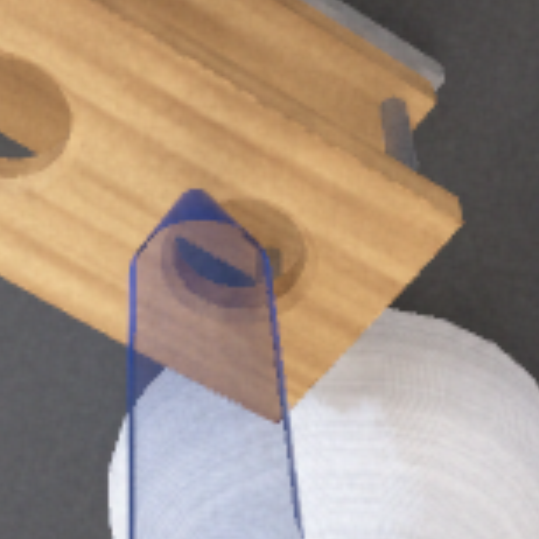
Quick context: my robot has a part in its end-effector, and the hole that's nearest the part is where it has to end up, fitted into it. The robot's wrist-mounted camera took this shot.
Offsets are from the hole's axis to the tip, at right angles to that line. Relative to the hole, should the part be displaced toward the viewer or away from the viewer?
Away from the viewer
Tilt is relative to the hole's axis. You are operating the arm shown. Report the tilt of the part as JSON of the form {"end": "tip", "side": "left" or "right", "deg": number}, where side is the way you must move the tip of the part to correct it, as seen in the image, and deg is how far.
{"end": "tip", "side": "right", "deg": 5}
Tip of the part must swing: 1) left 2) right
2
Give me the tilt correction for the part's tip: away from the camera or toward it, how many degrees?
Away from the camera, 3°
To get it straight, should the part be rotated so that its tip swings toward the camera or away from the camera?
Away from the camera
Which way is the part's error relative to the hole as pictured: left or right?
Left
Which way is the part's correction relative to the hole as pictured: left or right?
Right
